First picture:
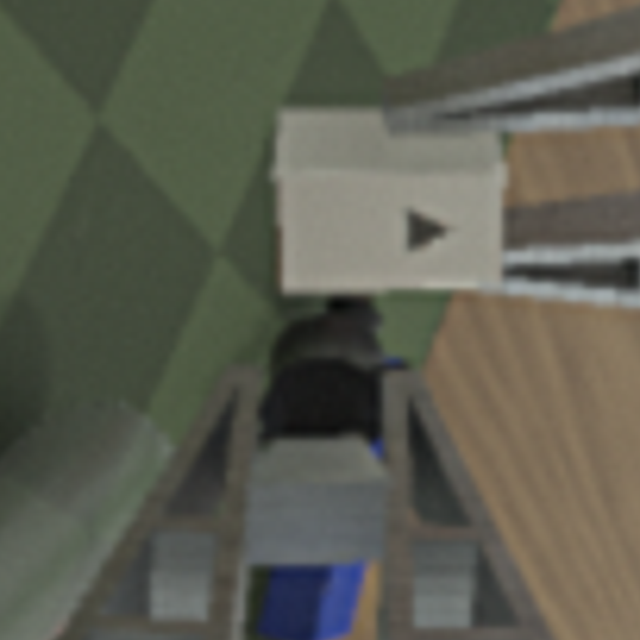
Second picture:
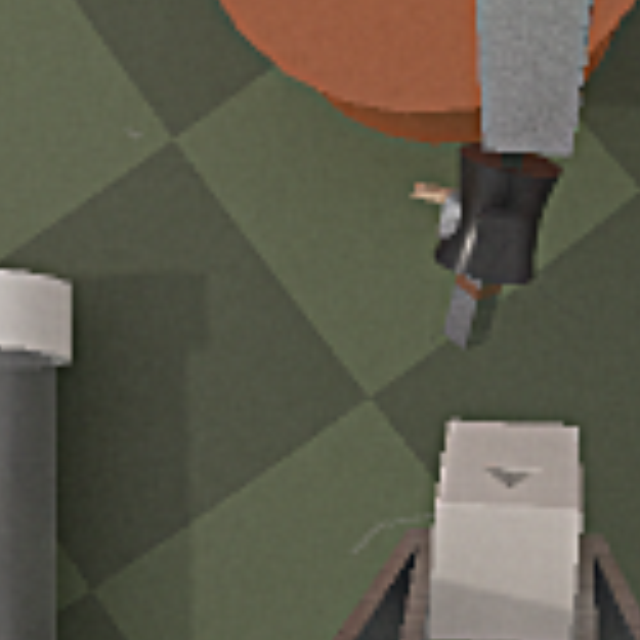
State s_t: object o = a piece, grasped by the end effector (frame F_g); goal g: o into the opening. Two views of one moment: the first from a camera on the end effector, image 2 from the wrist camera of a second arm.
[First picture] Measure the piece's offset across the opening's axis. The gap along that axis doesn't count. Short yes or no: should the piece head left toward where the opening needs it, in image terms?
No

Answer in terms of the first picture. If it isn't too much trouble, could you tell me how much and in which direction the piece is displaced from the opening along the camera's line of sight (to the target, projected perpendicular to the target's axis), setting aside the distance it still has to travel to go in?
6 mm away from the camera

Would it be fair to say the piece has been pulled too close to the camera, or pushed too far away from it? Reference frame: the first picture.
pushed

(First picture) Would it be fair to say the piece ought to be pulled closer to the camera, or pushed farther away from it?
pulled

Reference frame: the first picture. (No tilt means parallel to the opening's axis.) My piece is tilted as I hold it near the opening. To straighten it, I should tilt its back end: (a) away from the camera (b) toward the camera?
a

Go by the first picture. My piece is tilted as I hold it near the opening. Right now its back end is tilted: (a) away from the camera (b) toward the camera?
b

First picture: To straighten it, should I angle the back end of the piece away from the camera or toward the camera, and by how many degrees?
Away from the camera, 10 degrees
